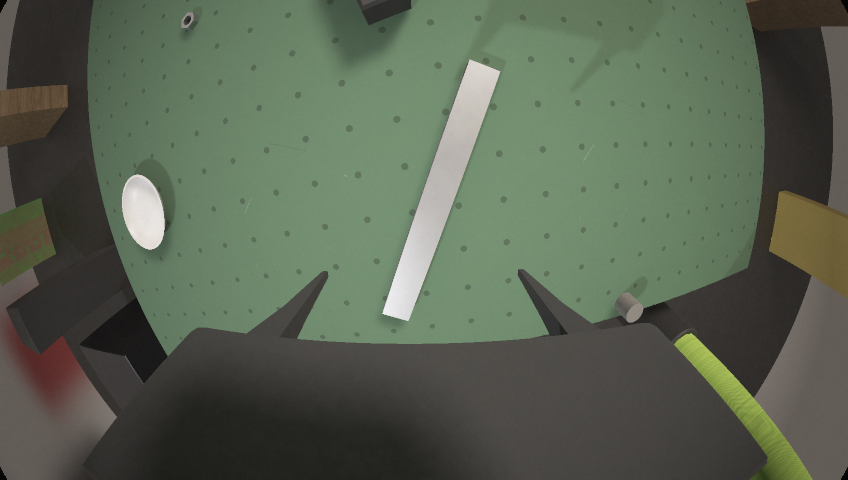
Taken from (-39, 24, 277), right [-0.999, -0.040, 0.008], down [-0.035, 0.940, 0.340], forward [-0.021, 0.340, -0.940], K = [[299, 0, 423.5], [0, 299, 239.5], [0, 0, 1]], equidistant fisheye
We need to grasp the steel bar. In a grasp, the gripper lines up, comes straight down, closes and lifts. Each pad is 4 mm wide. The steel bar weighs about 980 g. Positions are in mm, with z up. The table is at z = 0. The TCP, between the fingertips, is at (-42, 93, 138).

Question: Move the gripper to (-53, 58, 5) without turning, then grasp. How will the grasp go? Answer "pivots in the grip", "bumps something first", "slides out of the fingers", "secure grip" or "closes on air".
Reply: pivots in the grip

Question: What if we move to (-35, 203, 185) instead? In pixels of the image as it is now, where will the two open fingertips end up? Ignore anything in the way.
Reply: (325, 457) and (487, 460)

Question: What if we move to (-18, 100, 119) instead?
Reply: (300, 267) and (467, 267)

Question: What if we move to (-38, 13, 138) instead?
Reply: (312, 118) and (528, 116)

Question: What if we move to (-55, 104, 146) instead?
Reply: (348, 300) and (540, 296)

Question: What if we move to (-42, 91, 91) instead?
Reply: (347, 240) and (498, 239)

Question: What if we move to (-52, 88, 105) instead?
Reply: (357, 244) and (518, 242)

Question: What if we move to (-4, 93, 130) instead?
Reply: (272, 264) and (447, 264)
